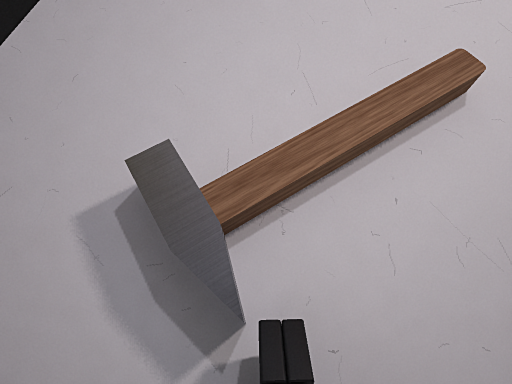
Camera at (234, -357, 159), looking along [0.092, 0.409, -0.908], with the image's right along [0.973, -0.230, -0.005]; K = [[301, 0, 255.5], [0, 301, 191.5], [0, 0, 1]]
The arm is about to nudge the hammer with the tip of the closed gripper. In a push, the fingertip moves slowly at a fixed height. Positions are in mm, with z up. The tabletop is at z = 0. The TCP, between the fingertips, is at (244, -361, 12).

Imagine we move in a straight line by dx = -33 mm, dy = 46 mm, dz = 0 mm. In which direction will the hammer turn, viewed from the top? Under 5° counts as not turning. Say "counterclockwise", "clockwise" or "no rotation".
clockwise

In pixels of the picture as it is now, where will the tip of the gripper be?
(191, 250)

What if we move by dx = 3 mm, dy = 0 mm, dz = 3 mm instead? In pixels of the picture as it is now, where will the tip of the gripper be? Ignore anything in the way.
(288, 333)

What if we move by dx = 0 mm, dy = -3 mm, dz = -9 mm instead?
(280, 341)
